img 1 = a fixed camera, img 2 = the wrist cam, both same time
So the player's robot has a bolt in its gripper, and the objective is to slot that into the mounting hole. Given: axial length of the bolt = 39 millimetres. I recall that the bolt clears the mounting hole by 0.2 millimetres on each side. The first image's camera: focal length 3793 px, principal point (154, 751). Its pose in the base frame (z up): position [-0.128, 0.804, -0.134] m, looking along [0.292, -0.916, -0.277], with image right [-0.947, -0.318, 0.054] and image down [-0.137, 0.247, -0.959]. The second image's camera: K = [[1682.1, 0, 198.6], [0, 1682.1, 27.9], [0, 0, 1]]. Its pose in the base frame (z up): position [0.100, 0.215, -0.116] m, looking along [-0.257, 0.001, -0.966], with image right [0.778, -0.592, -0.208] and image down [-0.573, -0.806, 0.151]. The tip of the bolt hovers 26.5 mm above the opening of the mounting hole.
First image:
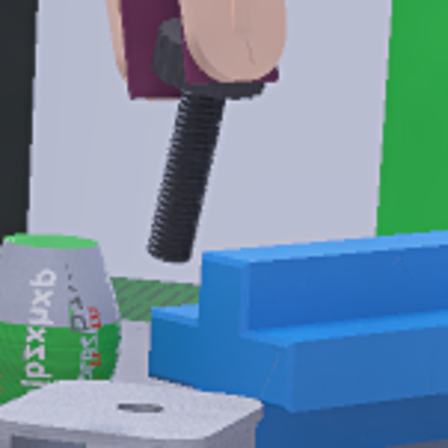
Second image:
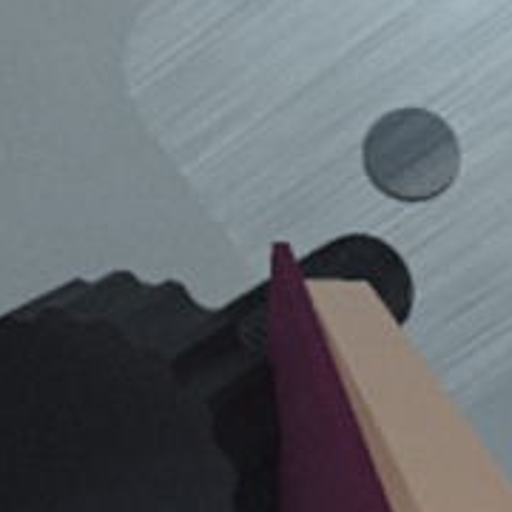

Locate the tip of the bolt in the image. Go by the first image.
(168, 254)
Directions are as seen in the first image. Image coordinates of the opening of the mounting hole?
(140, 407)
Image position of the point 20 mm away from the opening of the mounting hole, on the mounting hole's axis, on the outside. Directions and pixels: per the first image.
(146, 292)
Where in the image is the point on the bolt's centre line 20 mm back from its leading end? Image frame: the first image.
(192, 145)
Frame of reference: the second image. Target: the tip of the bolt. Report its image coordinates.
(363, 285)
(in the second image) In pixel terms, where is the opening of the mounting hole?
(411, 155)
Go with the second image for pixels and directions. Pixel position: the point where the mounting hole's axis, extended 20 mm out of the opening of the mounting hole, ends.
(387, 215)
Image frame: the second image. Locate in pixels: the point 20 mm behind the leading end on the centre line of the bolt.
(239, 373)
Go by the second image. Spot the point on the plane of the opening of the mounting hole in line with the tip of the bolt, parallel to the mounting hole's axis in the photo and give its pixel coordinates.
(398, 193)
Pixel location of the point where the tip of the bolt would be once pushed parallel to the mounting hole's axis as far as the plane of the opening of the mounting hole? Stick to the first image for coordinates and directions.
(160, 407)
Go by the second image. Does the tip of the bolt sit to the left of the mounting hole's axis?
yes
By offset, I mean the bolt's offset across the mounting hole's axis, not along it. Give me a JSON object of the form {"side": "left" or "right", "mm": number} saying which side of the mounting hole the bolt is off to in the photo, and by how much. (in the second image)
{"side": "left", "mm": 1.0}
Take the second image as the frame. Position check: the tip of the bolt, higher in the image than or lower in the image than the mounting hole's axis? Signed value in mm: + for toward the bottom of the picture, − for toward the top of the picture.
+3.4
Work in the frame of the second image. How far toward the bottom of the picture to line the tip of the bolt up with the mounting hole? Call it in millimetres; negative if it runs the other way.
-3.4
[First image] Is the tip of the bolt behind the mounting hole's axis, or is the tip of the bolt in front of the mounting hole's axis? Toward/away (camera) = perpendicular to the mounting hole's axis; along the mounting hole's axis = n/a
behind
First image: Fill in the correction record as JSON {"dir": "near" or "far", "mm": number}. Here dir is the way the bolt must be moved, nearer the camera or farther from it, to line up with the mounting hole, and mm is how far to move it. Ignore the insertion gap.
{"dir": "near", "mm": 1.1}
